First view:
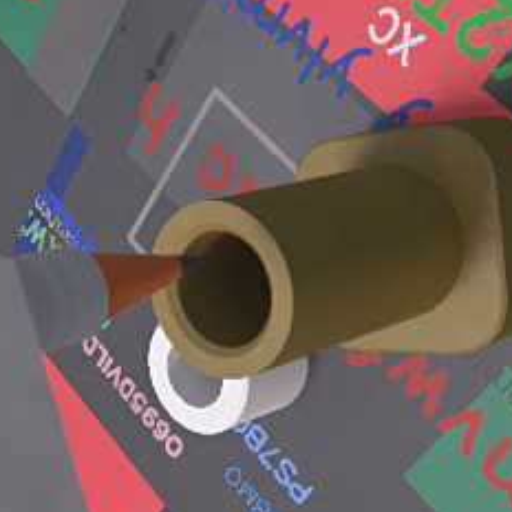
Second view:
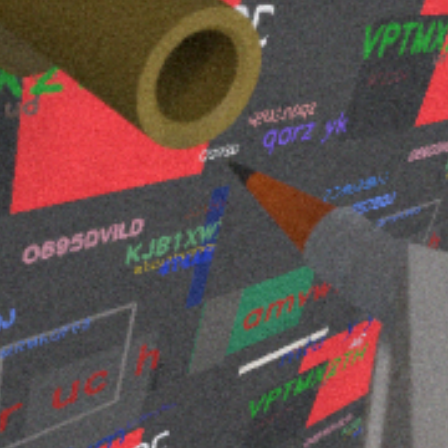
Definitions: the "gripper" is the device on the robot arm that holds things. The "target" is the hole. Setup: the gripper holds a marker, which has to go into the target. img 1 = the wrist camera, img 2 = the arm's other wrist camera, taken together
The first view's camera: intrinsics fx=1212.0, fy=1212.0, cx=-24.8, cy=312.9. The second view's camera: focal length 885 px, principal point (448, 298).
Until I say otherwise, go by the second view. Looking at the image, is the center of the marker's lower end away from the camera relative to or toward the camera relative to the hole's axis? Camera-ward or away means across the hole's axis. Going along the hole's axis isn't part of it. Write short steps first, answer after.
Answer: The second view: leading end at (230, 163), hole at (202, 80)
The first view: leading end at (201, 260), hole at (217, 291)
Let g be the gap along the axis, d the offset away from the second view's camera, and s the offset downward in the second view
s ≈ 9.5 mm
In the second view it looks 12.5 mm out along the axis: 0.76 g + 0.64 d - 0.02 s = 12.5
In the first view it looks -5.0 mm across the axis (down is positive): -1.0 d + 0.01 s = -5.0
Solving: g = 12.4 mm, d = 5.1 mm
=> away

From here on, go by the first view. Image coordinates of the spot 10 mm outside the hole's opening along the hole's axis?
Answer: (175, 302)

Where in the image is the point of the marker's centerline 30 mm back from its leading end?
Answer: (54, 297)

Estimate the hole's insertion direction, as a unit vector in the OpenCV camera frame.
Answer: [0.77, -0.19, 0.61]

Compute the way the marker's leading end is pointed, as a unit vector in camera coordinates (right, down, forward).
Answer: [0.77, -0.19, 0.61]

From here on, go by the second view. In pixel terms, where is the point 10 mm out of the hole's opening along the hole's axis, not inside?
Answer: (238, 106)

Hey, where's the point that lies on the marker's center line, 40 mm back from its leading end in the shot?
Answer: (385, 279)

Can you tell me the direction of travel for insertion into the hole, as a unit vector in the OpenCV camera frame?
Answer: [-0.76, -0.56, 0.34]

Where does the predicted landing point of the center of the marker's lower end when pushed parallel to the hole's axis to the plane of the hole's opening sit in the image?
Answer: (188, 131)

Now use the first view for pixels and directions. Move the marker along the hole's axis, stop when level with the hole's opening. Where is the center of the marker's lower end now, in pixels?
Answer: (253, 247)
